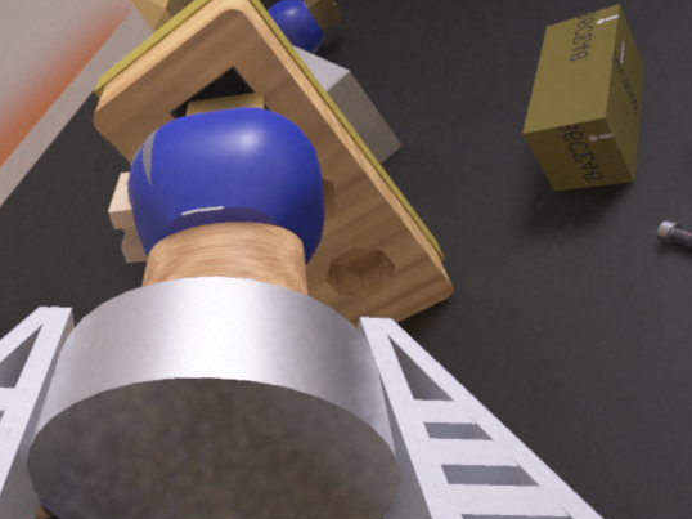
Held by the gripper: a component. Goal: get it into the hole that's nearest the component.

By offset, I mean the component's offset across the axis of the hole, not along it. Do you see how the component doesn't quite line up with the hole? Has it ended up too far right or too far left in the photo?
It's ended up too far right.
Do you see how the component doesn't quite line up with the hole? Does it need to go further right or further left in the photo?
It needs to go further left.
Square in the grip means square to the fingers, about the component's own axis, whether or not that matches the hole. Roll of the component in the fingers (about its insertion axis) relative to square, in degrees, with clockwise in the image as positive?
-12.7°
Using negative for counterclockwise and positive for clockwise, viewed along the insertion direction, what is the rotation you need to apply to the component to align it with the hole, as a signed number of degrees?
-28.1°
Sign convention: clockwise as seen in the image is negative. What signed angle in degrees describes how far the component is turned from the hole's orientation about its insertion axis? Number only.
-28.1
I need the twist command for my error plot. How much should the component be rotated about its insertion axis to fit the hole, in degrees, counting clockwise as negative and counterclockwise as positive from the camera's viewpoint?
28.1°
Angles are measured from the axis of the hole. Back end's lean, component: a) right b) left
b
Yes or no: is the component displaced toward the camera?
No
